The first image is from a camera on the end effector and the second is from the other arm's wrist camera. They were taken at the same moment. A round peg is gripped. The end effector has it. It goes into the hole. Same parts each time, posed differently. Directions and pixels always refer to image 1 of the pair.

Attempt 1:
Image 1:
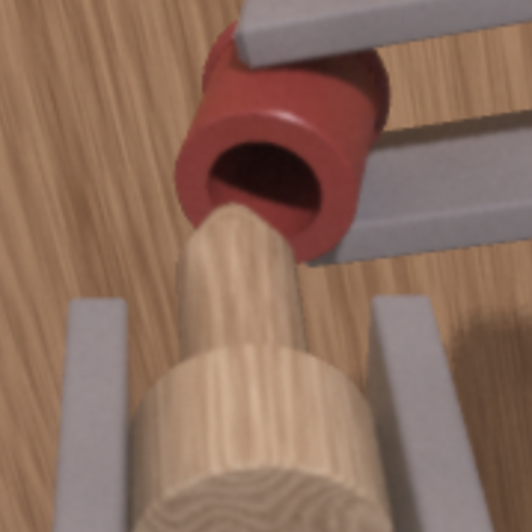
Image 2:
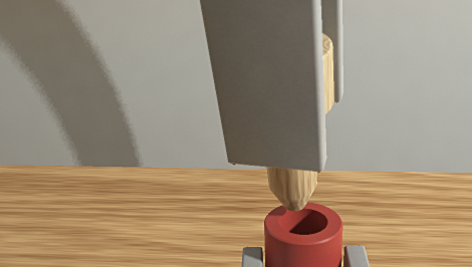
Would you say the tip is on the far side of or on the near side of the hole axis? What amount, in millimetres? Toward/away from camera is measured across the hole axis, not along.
Far side, 3.9 mm
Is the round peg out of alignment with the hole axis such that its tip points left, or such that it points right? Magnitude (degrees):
Left, 14°
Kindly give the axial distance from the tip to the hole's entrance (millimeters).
3.5 mm

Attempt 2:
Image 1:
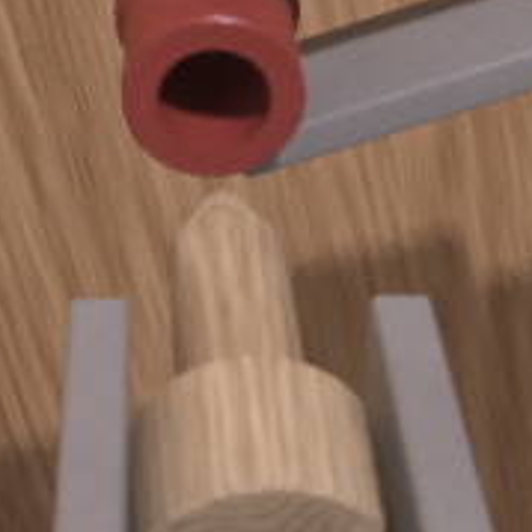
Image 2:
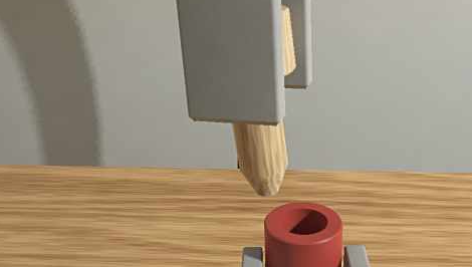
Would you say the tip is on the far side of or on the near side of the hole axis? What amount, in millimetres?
Far side, 10.4 mm
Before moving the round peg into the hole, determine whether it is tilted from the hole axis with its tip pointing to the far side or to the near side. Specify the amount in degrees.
Near side, 6°
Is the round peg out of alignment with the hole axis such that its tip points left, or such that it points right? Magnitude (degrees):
Left, 2°
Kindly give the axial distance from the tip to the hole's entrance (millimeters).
8.6 mm

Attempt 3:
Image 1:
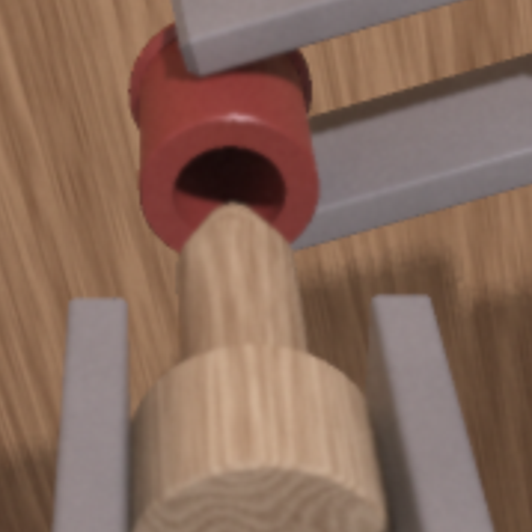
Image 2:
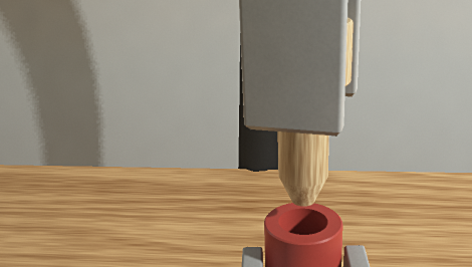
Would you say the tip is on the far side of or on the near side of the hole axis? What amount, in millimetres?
0.0 mm
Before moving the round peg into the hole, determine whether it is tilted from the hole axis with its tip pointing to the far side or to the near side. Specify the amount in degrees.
0°
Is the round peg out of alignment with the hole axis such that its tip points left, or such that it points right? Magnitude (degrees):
0°
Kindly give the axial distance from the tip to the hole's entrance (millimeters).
6.7 mm

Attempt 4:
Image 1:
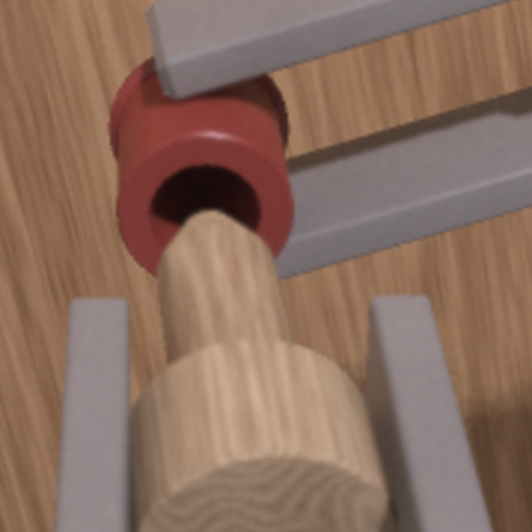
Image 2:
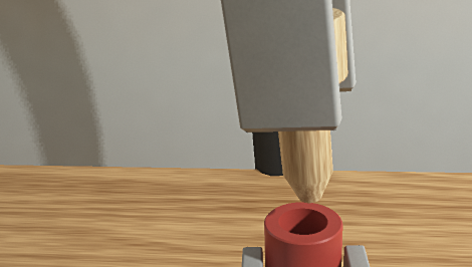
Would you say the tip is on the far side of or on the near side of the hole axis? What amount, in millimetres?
Near side, 2.0 mm
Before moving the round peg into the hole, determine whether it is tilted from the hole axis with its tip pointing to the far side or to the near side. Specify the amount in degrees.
Near side, 4°
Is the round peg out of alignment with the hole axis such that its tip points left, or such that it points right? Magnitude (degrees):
Left, 4°
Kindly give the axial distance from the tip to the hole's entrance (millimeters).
8.2 mm
